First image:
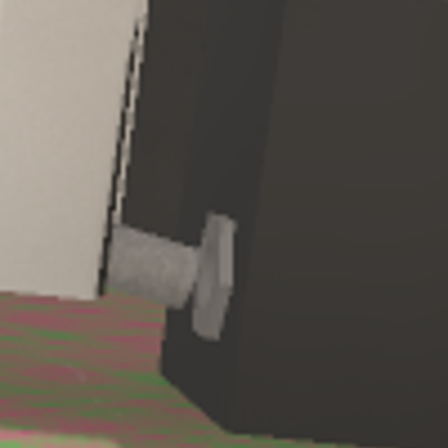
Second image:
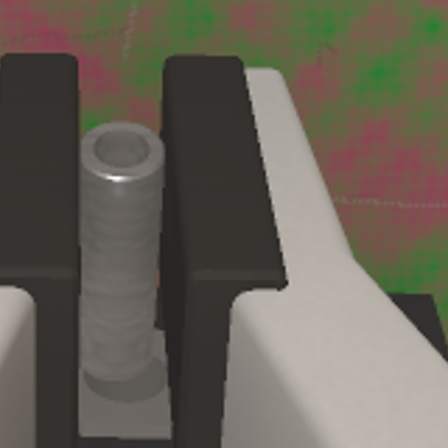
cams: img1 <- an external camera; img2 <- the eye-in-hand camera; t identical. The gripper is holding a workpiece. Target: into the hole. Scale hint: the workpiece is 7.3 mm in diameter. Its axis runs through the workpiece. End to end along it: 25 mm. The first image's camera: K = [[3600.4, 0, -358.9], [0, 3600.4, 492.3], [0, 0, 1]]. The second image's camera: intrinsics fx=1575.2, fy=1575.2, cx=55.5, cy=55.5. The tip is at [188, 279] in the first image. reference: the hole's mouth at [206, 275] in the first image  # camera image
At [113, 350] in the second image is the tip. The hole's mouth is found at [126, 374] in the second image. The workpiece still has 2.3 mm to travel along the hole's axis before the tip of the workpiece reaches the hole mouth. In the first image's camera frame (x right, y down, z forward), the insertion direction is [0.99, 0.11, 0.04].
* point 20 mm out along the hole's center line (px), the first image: [37, 257]
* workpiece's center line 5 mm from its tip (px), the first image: [147, 266]
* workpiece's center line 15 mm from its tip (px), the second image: [118, 237]
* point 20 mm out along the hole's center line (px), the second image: [132, 195]
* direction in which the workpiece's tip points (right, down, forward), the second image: [0.00, 0.78, 0.63]
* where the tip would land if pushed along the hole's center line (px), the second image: [113, 370]
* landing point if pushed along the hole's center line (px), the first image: [208, 281]
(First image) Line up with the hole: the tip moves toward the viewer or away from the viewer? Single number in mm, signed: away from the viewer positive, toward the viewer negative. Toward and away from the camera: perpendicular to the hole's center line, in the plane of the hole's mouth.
1.2
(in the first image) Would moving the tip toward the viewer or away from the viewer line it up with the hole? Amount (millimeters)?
1.2 mm away
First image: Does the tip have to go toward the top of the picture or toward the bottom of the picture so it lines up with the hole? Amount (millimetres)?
0.7 mm up
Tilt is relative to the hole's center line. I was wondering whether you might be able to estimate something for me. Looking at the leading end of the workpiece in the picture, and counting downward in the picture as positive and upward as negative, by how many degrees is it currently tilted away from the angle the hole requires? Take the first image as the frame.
+11°
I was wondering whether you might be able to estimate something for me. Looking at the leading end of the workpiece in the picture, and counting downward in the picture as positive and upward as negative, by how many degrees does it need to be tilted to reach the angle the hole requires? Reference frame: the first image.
-11°
